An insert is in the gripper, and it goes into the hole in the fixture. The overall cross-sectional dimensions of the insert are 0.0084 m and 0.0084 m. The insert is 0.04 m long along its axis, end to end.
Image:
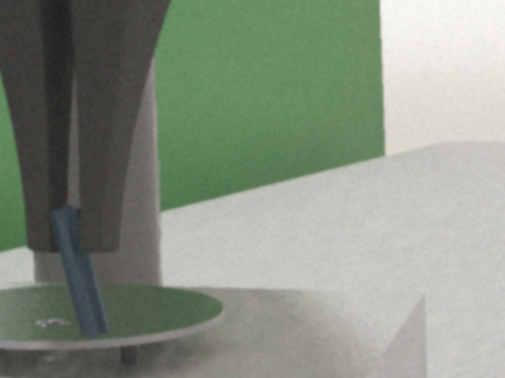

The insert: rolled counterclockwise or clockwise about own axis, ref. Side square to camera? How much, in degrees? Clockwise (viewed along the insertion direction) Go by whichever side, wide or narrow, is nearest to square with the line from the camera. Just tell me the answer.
clockwise, 22.0°
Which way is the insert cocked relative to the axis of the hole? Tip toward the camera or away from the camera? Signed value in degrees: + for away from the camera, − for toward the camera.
+15.7
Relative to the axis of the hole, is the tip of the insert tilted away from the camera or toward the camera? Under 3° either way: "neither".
away
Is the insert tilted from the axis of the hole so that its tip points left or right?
right
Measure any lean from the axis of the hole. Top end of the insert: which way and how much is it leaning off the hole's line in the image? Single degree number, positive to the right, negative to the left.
-11.6°
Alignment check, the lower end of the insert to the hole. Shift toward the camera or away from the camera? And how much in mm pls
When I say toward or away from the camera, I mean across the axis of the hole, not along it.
Hard to tell from this view: probably between 19.0 mm away and 29.0 mm away. I'd look again from closer, or from another side.
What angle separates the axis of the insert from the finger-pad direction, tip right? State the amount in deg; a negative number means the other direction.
+5.6
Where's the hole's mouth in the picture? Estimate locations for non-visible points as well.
(52, 322)
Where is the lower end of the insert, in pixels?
(95, 332)
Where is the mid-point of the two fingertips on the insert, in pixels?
(73, 252)
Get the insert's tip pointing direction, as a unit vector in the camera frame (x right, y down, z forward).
[0.24, 0.93, 0.29]
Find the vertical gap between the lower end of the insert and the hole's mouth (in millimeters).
1.6 mm
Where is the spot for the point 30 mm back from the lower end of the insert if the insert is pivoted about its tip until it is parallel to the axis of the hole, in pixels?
(92, 230)
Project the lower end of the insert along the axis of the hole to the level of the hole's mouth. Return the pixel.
(95, 337)
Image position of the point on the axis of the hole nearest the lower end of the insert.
(52, 317)
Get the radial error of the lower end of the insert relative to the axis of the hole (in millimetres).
27.5 mm
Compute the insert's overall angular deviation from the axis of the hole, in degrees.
19.4°
